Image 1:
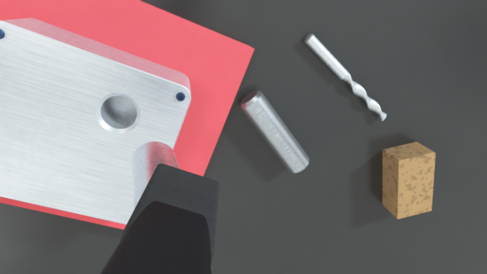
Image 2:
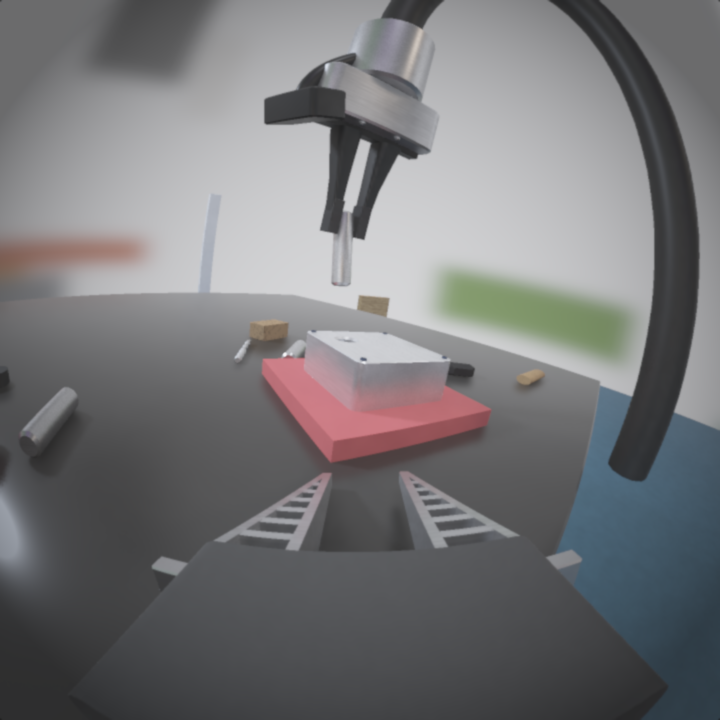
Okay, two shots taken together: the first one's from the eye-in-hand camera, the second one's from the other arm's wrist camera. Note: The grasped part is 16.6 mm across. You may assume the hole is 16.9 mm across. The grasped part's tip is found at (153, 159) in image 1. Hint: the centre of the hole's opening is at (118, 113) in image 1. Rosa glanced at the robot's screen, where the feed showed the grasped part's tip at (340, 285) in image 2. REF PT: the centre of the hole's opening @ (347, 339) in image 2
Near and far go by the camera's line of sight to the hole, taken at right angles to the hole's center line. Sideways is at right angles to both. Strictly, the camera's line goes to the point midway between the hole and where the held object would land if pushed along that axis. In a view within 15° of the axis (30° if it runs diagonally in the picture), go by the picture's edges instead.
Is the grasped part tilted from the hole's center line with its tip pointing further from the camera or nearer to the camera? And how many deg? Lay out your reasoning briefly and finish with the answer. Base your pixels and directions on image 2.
If it were straight, the grasped part would be seen about 88° from end-on
It's seen about 95° from end-on
Its back end leans 95 - 88 = 7° further from the camera, so its tip points nearer to the camera
=> Nearer, 7°

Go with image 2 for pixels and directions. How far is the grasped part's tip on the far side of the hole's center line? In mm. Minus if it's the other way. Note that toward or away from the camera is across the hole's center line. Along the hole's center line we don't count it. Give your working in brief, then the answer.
Image 2: tip at (340, 285), hole at (347, 339)
Image 1: tip at (153, 159), hole at (118, 113)
Let g be the gap along the axis, d the offset away from image 2's camera, and s the offset to the right in image 2
s ≈ -10.7 mm
In image 2 it looks 43.3 mm out along the axis: 0.98 g + 0.2 d = 43.3
In image 1 it looks 19.4 mm across the axis (right is positive): 0.96 d - 0.3 s = 19.4
Solving: g = 40.7 mm, d = 16.9 mm
=> 16.9

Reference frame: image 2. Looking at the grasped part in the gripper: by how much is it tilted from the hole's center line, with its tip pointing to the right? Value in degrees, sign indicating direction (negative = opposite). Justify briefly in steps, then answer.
Tip at (340, 285)
50 mm back along its center line: (343, 227)
If it were straight, that would be at (349, 226)
The difference has a component of 5.9 px to the left
At about 1.21 px/mm, that's 5.9 / 1.21 = 4.9 mm
Its back end leans asin(4.9 / 50) = 6° that way, so its tip points to the right
=> 6
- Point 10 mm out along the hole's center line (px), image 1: (114, 120)
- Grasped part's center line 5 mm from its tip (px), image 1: (154, 164)
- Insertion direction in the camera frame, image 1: [-0.17, -0.36, 0.92]
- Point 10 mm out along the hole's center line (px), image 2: (348, 327)
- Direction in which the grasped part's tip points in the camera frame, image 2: [-0.04, 0.99, 0.14]
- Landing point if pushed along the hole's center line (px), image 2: (334, 333)
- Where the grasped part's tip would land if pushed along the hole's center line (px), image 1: (159, 124)

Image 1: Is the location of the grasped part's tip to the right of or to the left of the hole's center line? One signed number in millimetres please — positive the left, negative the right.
-20.0

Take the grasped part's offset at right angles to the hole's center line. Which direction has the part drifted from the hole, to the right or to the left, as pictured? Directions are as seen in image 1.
It has drifted to the right.
